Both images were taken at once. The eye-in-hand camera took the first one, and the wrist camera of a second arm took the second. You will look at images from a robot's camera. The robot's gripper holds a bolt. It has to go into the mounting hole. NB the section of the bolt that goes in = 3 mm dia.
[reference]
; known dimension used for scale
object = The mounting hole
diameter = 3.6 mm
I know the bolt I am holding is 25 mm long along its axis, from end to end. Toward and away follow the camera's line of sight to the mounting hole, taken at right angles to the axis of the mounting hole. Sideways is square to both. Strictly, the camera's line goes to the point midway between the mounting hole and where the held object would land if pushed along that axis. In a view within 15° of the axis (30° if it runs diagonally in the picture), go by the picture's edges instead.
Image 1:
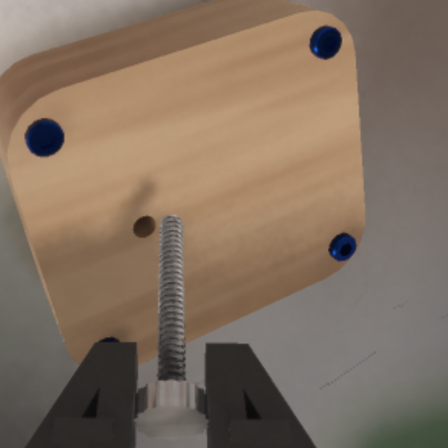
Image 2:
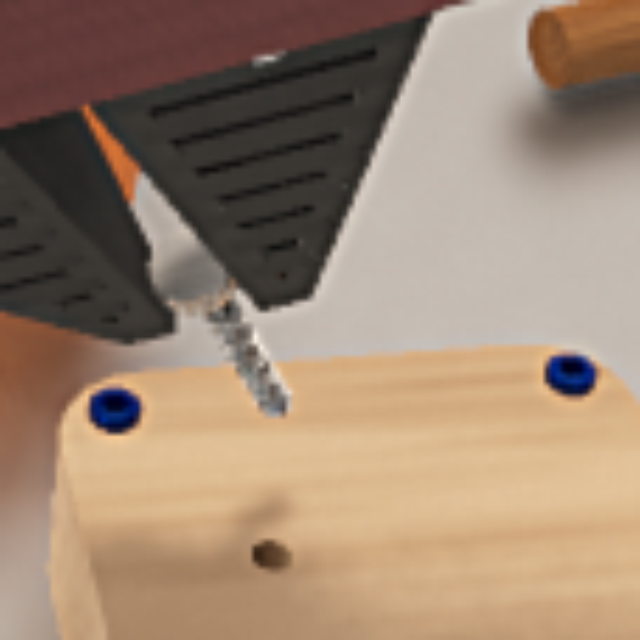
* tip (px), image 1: [171, 221]
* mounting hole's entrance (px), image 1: [144, 226]
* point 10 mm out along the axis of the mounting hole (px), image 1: [171, 263]
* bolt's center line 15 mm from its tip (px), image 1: [171, 328]
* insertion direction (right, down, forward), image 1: [-0.38, -0.31, 0.87]
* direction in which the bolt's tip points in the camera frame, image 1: [0.02, -0.62, 0.79]
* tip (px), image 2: [276, 403]
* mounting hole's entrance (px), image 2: [271, 555]
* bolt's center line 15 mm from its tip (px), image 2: [227, 321]
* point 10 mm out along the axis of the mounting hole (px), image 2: [284, 471]
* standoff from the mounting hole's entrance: 11.2 mm
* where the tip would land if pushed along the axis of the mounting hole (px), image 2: [263, 496]
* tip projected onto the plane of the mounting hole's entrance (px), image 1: [140, 183]

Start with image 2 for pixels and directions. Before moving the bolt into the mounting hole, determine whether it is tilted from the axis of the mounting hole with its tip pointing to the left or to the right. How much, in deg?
19° right

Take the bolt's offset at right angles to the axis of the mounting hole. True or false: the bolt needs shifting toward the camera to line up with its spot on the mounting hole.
True

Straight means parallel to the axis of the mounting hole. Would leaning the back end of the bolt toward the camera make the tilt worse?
Yes

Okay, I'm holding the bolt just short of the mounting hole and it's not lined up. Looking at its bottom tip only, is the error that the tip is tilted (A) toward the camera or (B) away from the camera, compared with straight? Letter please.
B
